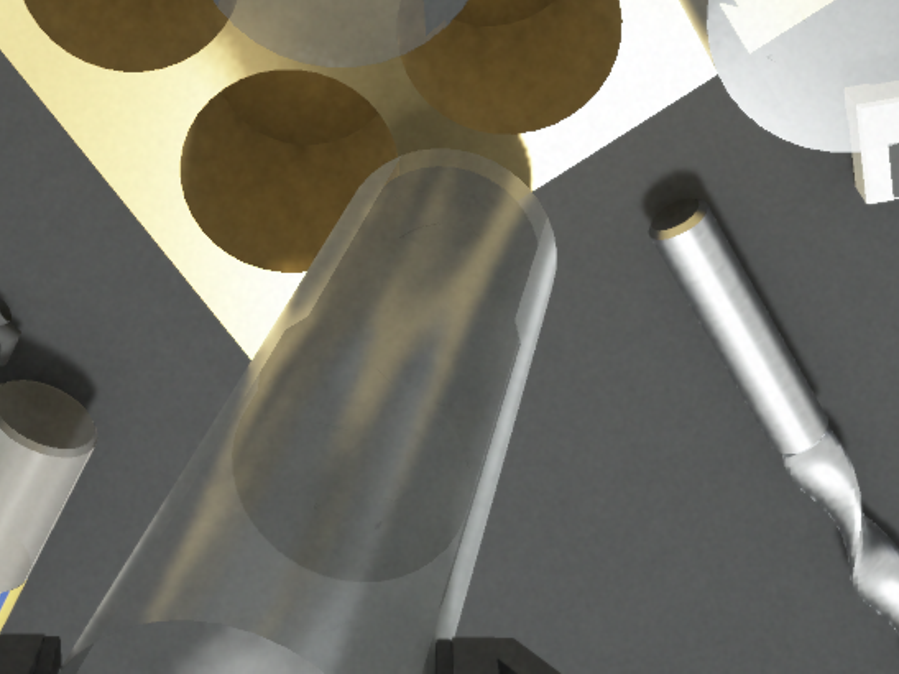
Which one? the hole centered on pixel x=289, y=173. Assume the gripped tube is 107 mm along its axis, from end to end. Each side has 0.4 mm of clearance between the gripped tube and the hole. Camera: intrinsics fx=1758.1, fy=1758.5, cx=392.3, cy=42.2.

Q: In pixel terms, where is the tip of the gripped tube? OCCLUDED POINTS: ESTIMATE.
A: x=448, y=249
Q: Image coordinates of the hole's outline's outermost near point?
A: x=291, y=69
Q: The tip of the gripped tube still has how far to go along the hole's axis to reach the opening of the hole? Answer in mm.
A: 8 mm
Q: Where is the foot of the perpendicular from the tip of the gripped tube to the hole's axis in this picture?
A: x=286, y=196
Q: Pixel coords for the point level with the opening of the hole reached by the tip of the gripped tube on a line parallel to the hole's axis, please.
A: x=446, y=224
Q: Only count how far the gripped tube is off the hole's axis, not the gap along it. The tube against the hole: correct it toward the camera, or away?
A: toward the camera
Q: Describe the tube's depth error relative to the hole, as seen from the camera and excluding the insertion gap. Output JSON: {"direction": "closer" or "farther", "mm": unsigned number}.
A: {"direction": "farther", "mm": 7}
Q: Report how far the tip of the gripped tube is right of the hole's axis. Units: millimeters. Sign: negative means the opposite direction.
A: 22
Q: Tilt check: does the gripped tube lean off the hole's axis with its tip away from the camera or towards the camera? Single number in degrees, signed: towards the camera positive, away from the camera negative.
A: -2
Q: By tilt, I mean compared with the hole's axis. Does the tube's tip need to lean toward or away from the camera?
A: It needs to lean toward the camera.
